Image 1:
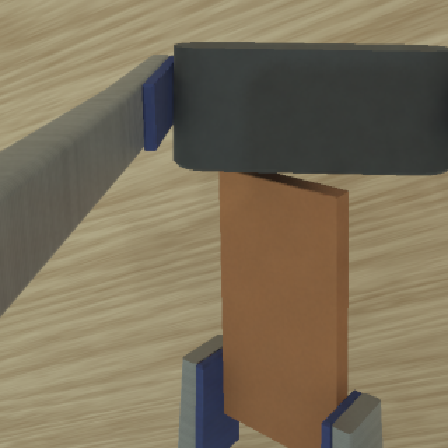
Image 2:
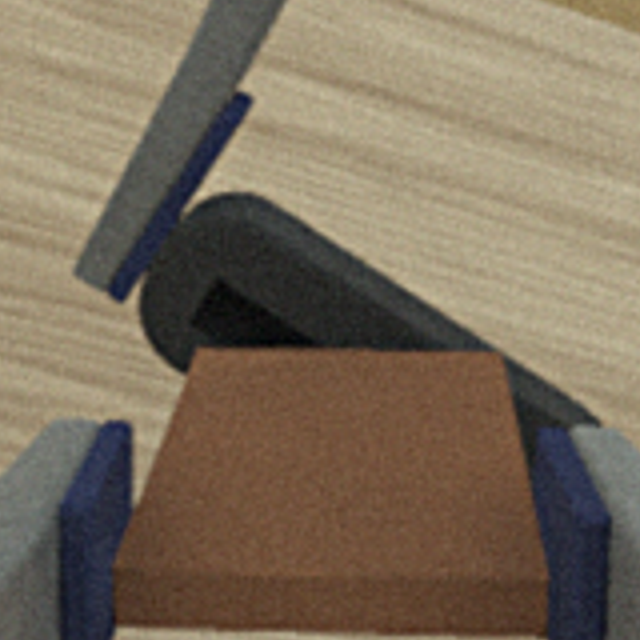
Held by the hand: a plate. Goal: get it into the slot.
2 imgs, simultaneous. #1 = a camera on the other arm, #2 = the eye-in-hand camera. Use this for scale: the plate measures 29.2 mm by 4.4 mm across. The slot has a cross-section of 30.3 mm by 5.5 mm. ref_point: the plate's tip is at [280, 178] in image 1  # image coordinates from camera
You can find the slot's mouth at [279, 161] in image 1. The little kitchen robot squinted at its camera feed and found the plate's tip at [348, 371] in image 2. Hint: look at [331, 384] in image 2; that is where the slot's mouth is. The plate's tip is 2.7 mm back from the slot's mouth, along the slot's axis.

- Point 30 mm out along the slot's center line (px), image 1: [277, 304]
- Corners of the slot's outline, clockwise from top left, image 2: [217, 277], [474, 445], [443, 489], [187, 323]
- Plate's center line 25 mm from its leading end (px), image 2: [341, 453]
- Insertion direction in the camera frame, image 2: [0.05, -0.18, 0.98]
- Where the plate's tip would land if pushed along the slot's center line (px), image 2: [348, 366]
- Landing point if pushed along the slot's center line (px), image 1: [280, 164]
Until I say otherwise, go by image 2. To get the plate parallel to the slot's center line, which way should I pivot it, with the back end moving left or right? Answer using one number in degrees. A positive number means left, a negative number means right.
-2
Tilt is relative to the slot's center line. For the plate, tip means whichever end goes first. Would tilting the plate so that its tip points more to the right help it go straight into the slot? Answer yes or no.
no
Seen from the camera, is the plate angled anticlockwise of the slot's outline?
Yes
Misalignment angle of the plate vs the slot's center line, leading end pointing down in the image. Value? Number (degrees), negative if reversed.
-4
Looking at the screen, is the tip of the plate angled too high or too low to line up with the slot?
Too high
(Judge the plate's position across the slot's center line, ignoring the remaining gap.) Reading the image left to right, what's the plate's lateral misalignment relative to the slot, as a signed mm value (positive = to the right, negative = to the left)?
+1.7 mm
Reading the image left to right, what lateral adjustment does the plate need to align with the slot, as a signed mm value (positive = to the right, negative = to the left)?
-1.7 mm
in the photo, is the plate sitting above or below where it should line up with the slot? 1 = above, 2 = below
1
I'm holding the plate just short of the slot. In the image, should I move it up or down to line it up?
down
